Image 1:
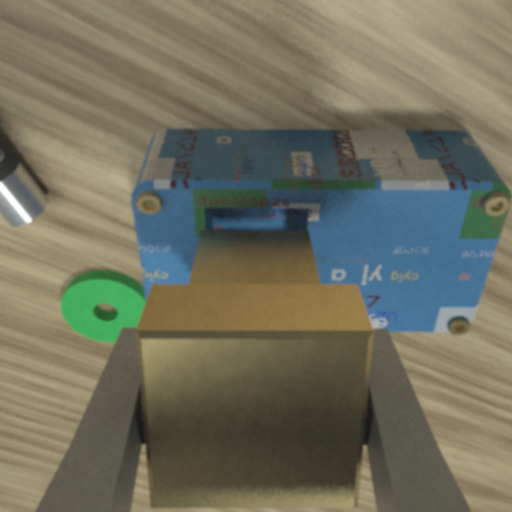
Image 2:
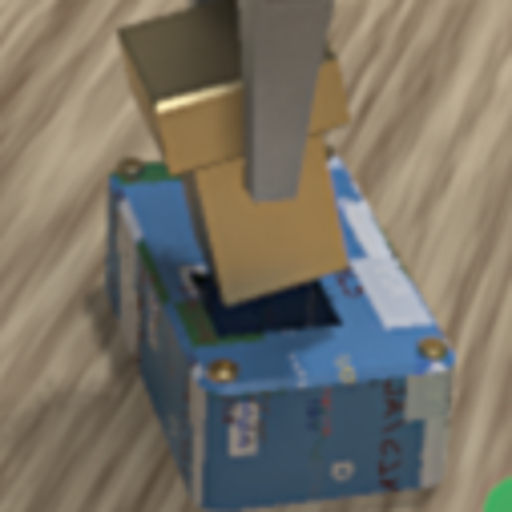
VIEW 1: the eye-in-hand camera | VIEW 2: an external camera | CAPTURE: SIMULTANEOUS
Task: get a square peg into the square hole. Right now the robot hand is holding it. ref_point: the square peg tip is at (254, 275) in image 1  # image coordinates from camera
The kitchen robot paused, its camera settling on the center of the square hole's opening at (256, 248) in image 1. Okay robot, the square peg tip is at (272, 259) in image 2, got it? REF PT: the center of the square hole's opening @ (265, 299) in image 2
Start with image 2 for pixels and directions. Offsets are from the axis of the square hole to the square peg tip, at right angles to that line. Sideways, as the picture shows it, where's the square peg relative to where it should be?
Too far right
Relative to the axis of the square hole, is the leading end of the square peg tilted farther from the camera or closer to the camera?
farther
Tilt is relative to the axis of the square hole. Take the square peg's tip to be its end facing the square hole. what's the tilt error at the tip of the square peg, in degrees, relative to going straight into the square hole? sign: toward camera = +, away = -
-3.6°
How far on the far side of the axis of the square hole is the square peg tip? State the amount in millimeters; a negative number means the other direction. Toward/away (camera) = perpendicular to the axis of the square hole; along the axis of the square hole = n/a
-0.1
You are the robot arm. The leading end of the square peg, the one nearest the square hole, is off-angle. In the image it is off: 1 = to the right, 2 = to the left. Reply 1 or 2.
1
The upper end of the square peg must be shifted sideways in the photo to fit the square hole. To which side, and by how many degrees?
Right, 13.0°
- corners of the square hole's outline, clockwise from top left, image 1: (204, 207), (308, 208), (303, 285), (208, 285)
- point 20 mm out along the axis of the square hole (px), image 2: (269, 219)
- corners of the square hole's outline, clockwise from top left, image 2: (187, 273), (310, 261), (344, 325), (217, 338)
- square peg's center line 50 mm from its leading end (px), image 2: (229, 62)
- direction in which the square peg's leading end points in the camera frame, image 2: [0.11, 0.86, 0.50]
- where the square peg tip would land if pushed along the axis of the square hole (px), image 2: (270, 299)
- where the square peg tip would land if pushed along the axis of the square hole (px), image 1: (254, 251)
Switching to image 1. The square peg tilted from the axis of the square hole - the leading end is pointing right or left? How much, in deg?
left, 0.2 degrees
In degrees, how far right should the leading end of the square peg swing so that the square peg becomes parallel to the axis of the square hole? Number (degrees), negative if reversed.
0.2
